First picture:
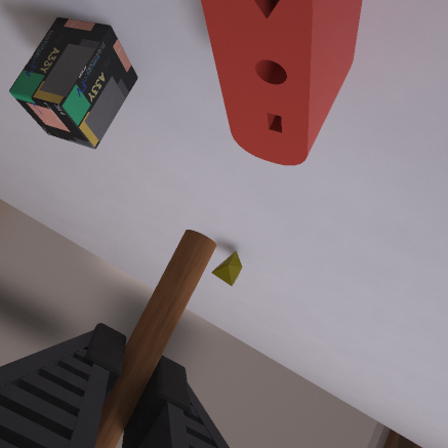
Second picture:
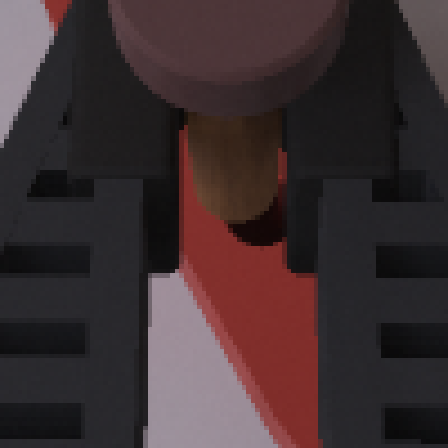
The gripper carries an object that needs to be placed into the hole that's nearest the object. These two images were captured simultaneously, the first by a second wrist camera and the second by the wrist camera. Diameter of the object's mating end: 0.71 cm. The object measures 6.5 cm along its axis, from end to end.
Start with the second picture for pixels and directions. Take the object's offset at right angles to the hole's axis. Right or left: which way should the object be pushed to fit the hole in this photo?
It should be pushed to the right.
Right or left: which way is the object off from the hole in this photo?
It's off to the left.
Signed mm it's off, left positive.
3 mm
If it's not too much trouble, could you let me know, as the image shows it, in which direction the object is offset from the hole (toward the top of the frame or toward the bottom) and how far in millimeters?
Toward the bottom of the frame, 4 mm
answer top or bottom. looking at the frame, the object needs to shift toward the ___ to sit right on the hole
top
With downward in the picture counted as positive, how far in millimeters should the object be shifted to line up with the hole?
-4 mm
